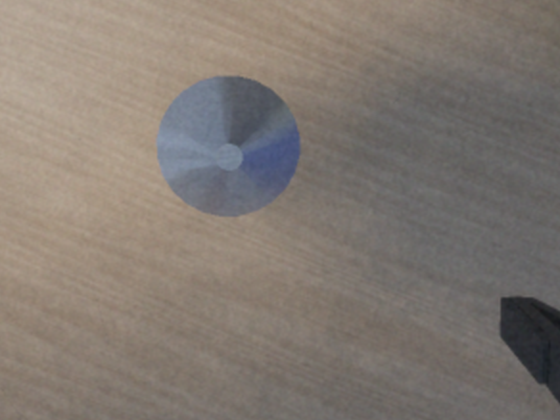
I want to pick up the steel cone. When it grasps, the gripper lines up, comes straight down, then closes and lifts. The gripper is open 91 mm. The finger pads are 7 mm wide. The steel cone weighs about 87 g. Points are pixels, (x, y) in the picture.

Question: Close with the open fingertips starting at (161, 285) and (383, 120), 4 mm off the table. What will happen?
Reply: The fingers miss it, and close on air.
